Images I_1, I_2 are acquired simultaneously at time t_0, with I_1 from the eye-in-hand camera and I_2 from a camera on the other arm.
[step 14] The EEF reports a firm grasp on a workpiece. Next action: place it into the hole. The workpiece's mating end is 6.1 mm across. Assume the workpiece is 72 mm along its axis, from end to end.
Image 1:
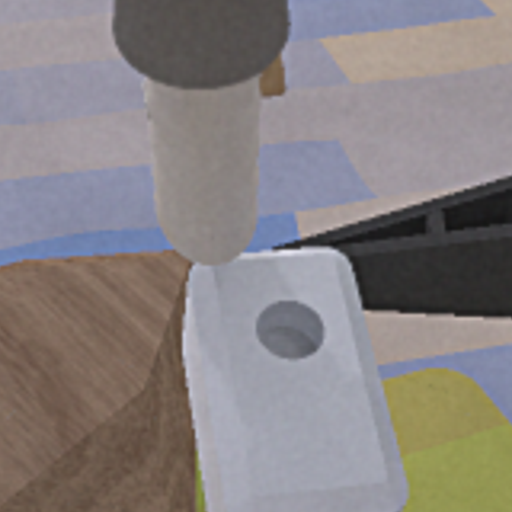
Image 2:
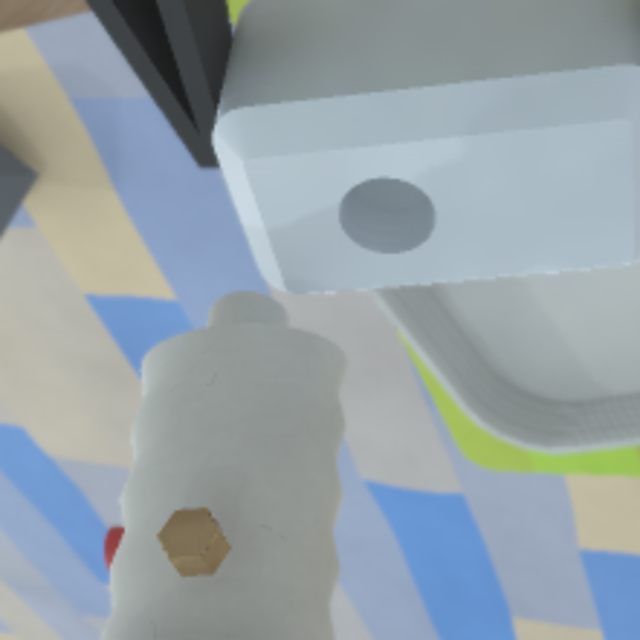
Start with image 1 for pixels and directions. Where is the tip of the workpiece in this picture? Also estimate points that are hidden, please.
(206, 230)

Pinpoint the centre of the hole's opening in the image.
(290, 329)

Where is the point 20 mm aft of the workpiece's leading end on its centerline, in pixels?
(203, 104)

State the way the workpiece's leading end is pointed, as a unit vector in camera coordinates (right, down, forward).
[0.02, 0.57, 0.82]

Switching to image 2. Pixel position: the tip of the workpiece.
(249, 316)

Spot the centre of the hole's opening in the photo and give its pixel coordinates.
(387, 217)

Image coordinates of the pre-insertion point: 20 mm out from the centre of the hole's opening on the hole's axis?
(372, 436)

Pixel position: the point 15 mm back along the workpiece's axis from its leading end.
(233, 482)

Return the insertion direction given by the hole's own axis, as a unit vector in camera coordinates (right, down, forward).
[0.02, -0.82, 0.58]

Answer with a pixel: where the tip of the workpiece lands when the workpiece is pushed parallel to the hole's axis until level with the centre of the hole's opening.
(252, 300)

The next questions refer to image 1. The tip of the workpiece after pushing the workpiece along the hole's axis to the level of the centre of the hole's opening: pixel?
(205, 239)

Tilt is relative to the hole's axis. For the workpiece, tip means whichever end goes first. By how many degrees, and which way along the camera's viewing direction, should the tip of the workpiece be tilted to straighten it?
2° toward the camera

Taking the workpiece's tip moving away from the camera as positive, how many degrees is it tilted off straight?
2°

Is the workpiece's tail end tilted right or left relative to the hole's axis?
Left

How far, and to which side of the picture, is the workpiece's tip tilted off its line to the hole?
4° to the right

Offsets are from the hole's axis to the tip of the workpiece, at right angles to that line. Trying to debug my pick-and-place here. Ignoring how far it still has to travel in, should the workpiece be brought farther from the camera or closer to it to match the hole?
Closer

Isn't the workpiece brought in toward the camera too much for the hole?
No
